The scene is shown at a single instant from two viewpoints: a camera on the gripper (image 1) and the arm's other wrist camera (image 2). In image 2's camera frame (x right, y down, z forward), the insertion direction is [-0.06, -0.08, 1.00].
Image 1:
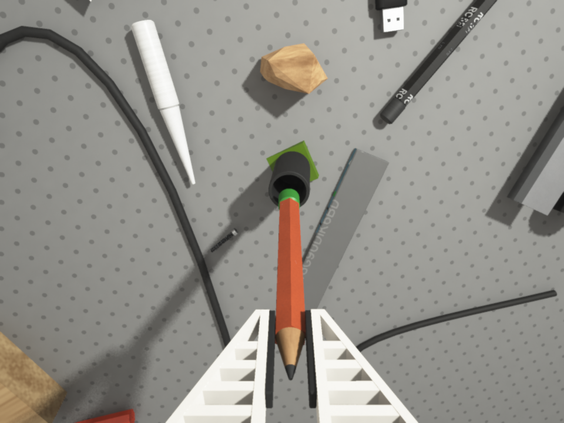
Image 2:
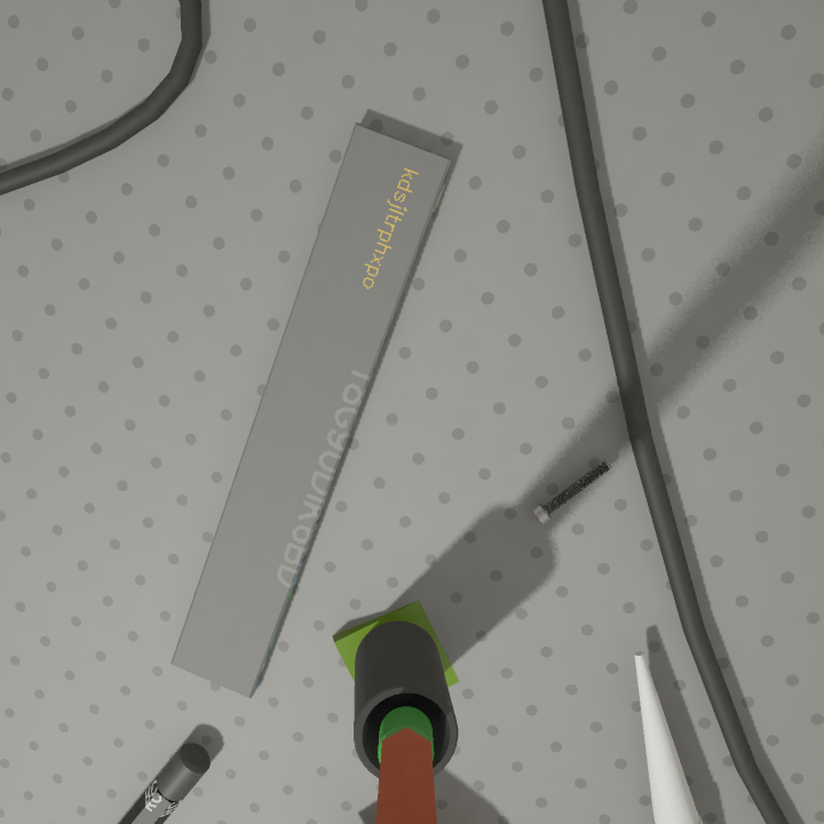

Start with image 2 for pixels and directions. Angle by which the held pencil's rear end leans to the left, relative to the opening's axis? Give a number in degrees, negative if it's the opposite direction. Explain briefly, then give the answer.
Leading end at (406, 730)
30 mm back along its center line: (405, 806)
If it were straight, that would be at (416, 820)
The difference has a component of 9.3 px to the left
At about 5.96 px/mm, that's 9.3 / 5.96 = 1.6 mm
Its rear end leans asin(1.6 / 30) = 3° that way, so its leading end points to the right
Final answer: +3
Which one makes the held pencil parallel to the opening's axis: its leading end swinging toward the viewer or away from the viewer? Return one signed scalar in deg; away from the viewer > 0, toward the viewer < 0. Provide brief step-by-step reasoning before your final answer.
If it were straight, the held pencil would be seen about 28° from end-on
It's seen about 23° from end-on
Its rear end leans 28 - 23 = 5° toward the viewer, so its leading end points away from the viewer
Final answer: -5
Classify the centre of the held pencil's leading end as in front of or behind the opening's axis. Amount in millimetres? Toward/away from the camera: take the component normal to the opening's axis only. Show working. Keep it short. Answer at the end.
Image 2: leading end at (406, 730), opening at (406, 735)
Image 1: leading end at (288, 197), opening at (289, 191)
Let g be the gap along the axis, d the offset away from image 2's camera, and s the offset to the right in image 2
s ≈ 0.1 mm
In image 2 it looks -0.9 mm out along the axis: 0.47 g + 0.88 d = -0.9
In image 1 it looks 3.1 mm out along the axis: 0.38 g - 0.91 d + 0.2 s = 3.1
Solving: g = 2.5 mm, d = -2.3 mm
Final answer: 2.3 mm in front
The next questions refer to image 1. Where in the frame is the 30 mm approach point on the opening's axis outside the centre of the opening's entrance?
(285, 215)
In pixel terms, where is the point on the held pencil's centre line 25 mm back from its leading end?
(289, 221)
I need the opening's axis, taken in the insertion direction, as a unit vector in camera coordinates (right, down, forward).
[0.07, -0.42, 0.91]
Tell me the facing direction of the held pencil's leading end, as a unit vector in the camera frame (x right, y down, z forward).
[0.01, -0.49, 0.87]
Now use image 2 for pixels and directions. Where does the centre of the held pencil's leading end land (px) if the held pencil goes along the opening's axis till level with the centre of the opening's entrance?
(405, 725)
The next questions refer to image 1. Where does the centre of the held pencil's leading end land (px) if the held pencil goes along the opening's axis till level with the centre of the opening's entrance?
(289, 195)
